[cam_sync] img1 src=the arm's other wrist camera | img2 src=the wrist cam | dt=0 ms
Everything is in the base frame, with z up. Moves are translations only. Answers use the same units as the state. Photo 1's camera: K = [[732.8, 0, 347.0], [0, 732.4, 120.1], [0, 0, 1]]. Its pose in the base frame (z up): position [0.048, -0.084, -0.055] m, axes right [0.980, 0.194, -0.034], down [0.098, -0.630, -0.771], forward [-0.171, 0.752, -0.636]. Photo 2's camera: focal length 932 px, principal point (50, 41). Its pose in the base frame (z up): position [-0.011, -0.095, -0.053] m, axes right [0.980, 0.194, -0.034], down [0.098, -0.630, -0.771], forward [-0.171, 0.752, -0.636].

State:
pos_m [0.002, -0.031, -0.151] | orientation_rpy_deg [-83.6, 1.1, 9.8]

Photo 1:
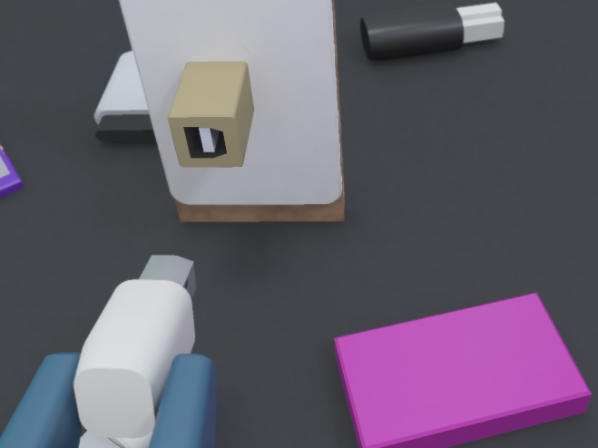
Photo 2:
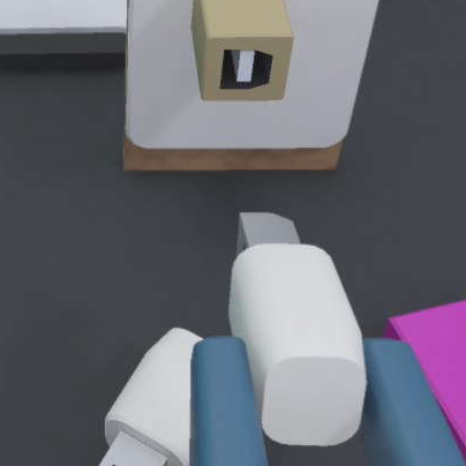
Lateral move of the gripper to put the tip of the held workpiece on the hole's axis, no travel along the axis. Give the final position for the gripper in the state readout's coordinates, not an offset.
[0.003, -0.031, -0.146]
